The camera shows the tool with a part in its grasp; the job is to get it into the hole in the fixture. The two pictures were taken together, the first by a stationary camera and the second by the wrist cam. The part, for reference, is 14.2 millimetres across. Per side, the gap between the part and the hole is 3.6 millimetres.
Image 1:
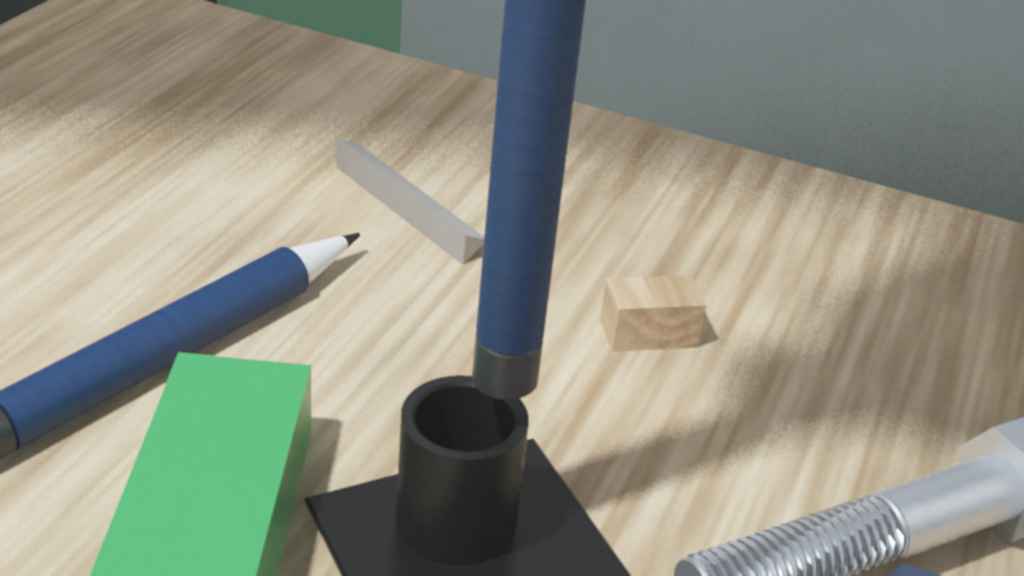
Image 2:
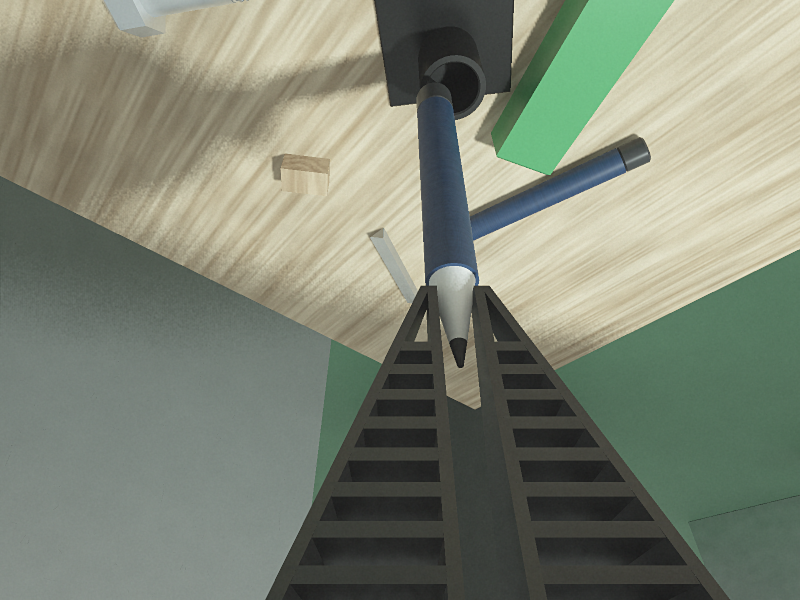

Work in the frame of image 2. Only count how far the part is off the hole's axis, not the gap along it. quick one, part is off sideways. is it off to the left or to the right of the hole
to the left
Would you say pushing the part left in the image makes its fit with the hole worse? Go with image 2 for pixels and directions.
Yes
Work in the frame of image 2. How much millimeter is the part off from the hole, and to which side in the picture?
8.2 mm to the left
